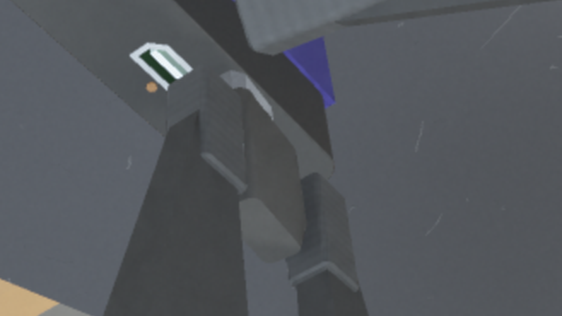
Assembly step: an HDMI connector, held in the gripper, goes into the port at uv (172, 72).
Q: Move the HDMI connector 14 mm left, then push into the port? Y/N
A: No. Roll the HDMI connector 7° counterclockwise, as seen from its back end. Then make that move, and slide it straight in.
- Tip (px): x=247, y=94
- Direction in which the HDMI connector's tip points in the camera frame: [-0.02, -0.65, 0.76]
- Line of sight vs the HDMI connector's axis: 42°
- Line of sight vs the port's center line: 38°
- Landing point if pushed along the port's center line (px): x=245, y=71
